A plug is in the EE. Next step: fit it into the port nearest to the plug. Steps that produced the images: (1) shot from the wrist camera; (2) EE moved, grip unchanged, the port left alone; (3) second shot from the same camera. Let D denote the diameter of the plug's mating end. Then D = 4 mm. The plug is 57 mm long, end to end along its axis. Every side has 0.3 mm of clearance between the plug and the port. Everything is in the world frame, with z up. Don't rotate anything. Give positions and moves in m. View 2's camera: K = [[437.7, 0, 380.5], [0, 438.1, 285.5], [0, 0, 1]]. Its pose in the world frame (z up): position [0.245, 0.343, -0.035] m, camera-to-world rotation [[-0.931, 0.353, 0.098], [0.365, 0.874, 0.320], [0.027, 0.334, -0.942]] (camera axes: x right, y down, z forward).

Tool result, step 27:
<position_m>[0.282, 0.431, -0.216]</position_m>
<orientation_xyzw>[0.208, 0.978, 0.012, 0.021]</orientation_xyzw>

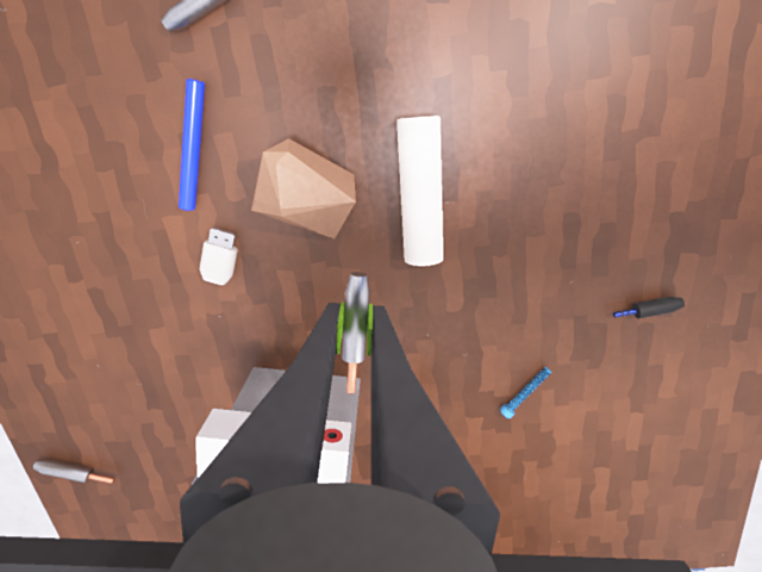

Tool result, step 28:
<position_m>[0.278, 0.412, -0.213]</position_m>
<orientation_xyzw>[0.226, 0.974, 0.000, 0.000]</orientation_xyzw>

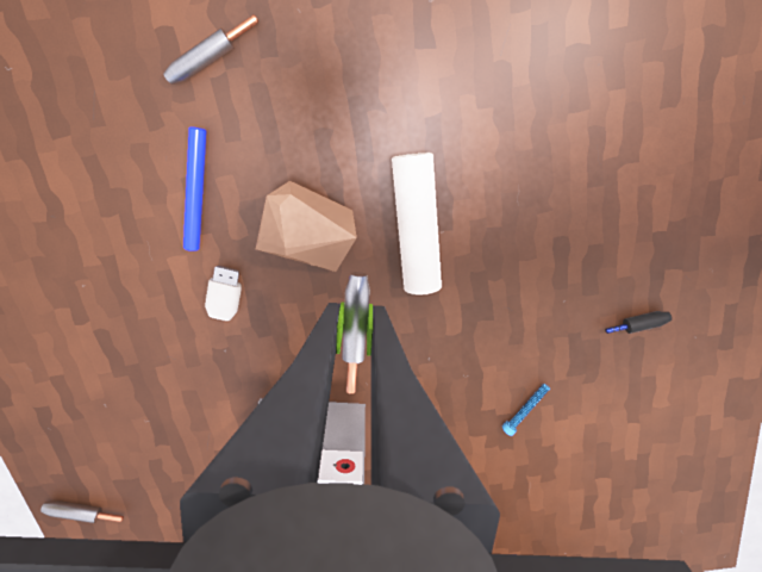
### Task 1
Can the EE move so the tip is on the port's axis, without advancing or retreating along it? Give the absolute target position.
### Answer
[0.278, 0.412, -0.213]
